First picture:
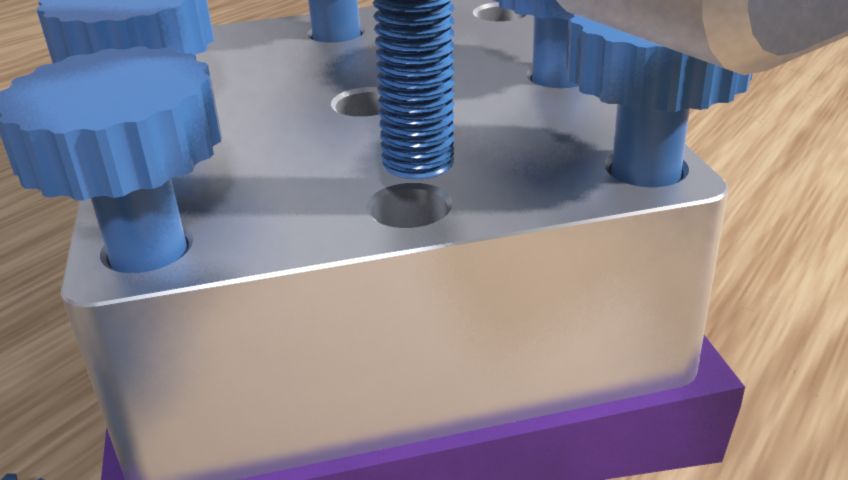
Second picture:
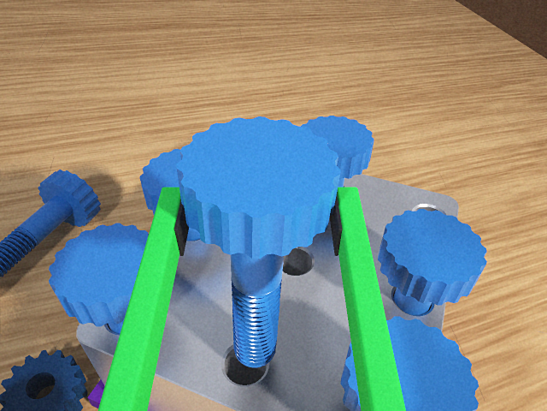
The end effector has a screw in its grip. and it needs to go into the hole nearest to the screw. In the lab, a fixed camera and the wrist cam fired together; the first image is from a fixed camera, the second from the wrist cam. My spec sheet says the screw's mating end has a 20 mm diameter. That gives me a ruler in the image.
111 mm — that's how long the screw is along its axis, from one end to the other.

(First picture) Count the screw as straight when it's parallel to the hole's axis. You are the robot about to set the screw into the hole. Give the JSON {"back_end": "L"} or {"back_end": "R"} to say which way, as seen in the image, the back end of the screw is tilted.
{"back_end": "R"}

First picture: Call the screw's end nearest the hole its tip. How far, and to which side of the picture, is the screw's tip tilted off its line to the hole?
2° to the left

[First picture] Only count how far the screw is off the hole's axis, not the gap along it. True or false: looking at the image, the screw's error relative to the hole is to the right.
True

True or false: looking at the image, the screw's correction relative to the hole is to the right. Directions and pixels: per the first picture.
False

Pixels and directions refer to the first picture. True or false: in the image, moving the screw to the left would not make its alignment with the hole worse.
True

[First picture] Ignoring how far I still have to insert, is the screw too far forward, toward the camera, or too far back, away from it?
It's too far back.

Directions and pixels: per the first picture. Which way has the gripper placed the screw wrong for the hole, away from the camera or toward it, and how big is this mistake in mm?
Away from the camera, 4.1 mm.
